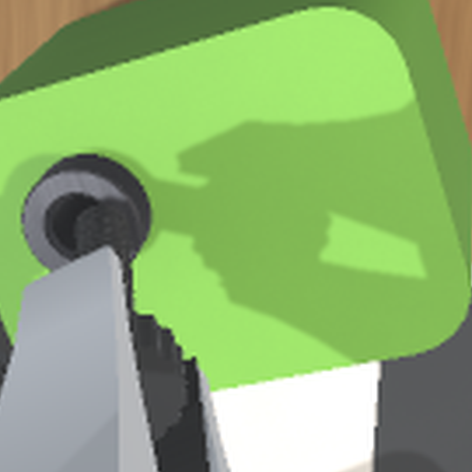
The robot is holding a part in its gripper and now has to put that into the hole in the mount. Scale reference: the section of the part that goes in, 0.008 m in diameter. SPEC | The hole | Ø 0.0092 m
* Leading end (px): (102, 226)
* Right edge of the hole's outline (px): (110, 231)
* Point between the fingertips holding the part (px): (117, 327)
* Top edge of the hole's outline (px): (80, 199)
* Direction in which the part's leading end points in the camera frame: [0.00, -0.57, 0.82]
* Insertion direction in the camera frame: [0.28, -0.37, 0.88]
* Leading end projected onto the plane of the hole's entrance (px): (104, 222)
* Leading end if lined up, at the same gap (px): (77, 232)
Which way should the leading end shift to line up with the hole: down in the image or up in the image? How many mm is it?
Down, 1 mm
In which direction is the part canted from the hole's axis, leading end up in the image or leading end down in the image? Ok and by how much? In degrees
Unclear from this view: probably between 27.0° up and 3.0° down. I'd look again from closer, or from another side.
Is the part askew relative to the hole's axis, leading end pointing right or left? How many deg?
Hard to tell from this view: probably between 26.0° left and 2.0° right. I'd look again from closer, or from another side.
